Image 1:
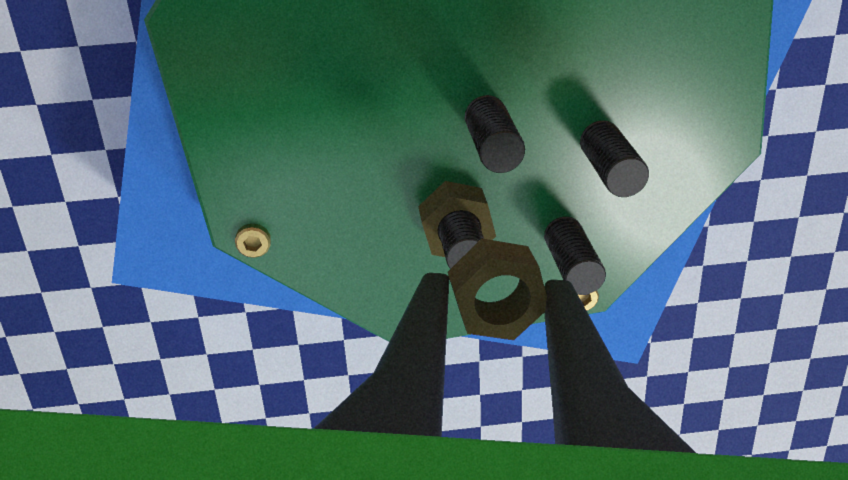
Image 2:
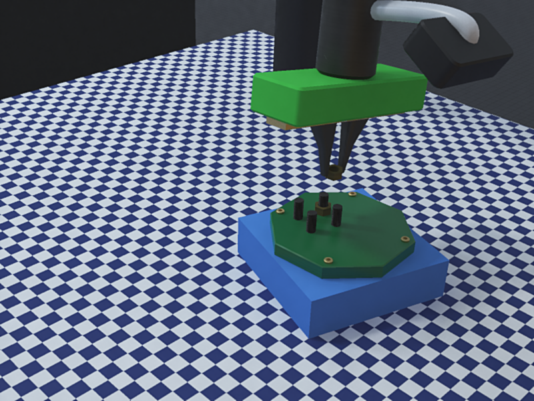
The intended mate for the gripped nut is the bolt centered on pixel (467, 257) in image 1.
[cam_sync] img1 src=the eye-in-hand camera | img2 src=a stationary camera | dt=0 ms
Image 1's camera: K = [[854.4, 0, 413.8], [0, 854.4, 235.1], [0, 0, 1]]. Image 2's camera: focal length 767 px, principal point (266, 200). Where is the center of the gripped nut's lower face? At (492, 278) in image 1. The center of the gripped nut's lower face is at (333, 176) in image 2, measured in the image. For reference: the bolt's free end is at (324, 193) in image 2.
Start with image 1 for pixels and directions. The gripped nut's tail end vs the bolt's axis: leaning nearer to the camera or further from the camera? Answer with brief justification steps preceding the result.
If it were straight, the gripped nut would be seen about 35° from end-on
It's seen about 32° from end-on
Its tail end leans 35 - 32 = 3° nearer to the camera, so its leading end points further from the camera
Final answer: nearer

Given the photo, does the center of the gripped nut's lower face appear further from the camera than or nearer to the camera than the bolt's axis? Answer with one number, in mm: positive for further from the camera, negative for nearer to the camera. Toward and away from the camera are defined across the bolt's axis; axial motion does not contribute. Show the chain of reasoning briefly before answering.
Image 1: leading end at (492, 278), bolt at (467, 257)
Image 2: leading end at (333, 176), bolt at (324, 193)
Let g be the gap along the axis, d the offset away from image 1's camera, and s the offset to the right in image 1
s ≈ 3.0 mm
In image 1 it looks 4.1 mm out along the axis: 0.54 g + 0.84 d - 0.02 s = 4.1
In image 2 it looks 14.4 mm out along the axis: 0.87 g + 0.22 d - 0.45 s = 14.4
Solving: g = 20.1 mm, d = -8.0 mm
Final answer: -8.0

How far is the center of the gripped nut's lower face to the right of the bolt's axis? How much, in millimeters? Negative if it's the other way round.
3.0
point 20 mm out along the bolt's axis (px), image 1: (486, 323)
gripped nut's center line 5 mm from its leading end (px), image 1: (500, 294)
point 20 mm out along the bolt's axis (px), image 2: (325, 172)
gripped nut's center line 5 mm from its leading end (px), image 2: (333, 170)
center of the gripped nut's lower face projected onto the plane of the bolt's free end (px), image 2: (331, 198)
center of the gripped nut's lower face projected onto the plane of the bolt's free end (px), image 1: (472, 215)
